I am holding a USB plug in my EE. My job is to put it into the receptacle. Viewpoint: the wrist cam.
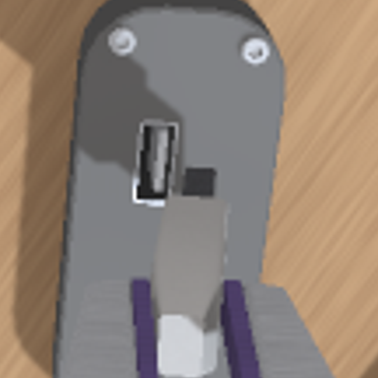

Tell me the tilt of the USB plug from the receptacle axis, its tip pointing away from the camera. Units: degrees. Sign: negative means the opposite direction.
-1
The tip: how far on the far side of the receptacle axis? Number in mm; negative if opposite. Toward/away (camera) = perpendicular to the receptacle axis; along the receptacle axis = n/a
5.1
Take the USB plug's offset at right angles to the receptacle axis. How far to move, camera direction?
5.1 mm toward the camera.
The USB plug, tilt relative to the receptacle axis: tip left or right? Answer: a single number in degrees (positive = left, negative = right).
-10
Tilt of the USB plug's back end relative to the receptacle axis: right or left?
Left
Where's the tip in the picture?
[199, 204]
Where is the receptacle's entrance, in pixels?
[155, 162]
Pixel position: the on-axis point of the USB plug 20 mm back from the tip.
[190, 266]
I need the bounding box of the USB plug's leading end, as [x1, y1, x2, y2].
[181, 166, 216, 241]
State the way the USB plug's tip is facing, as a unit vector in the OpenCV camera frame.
[0.14, -0.38, 0.91]
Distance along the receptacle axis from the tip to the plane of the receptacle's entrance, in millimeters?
7.6 mm
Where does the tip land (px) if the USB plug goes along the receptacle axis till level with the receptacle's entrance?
[193, 185]
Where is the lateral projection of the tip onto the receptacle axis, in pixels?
[159, 180]
